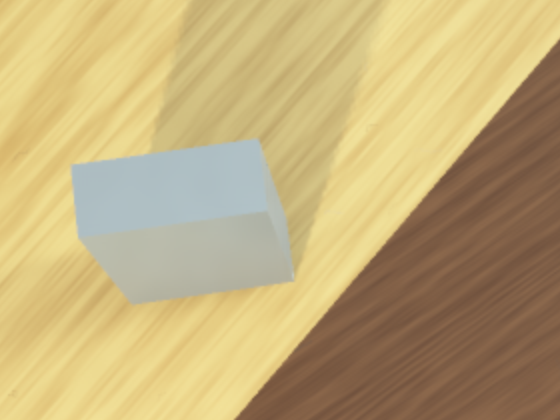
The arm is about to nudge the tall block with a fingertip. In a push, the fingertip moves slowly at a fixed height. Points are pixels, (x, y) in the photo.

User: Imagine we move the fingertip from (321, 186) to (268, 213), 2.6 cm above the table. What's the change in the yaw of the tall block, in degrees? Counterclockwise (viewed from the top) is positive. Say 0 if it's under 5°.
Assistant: 0
